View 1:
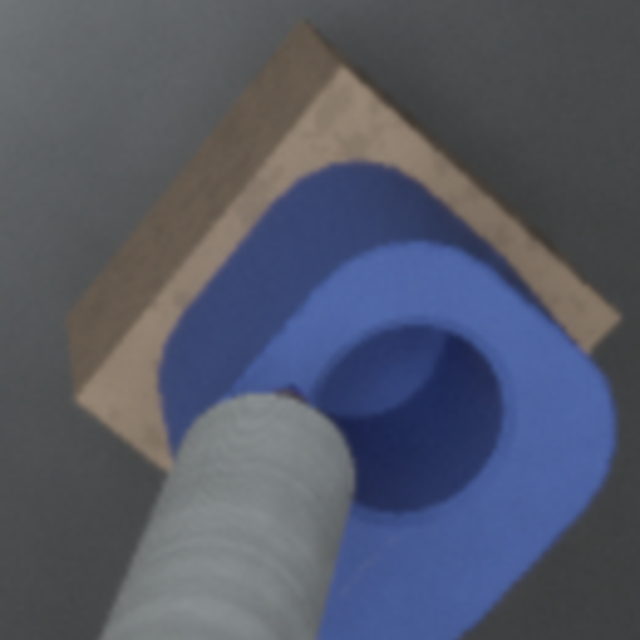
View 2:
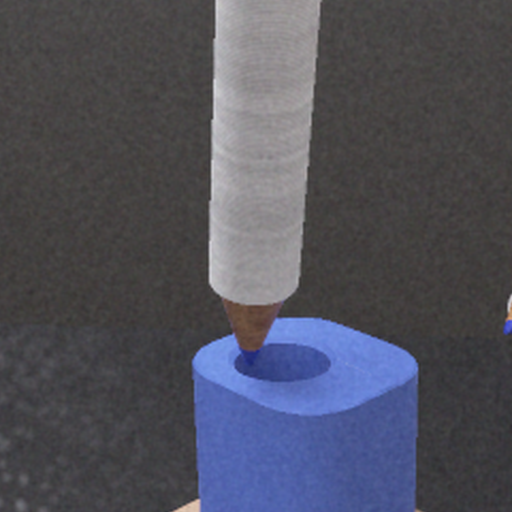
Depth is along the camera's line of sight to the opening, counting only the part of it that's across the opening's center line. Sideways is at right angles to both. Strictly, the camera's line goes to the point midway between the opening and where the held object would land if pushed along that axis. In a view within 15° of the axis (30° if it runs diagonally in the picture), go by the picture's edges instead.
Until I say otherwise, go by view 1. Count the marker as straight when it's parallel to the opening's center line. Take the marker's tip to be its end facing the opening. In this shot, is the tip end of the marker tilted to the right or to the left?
It's tilted to the right.

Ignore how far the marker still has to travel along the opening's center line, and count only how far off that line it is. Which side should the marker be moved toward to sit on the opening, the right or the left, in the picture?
right

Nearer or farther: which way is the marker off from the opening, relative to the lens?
Nearer

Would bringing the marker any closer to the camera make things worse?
Yes
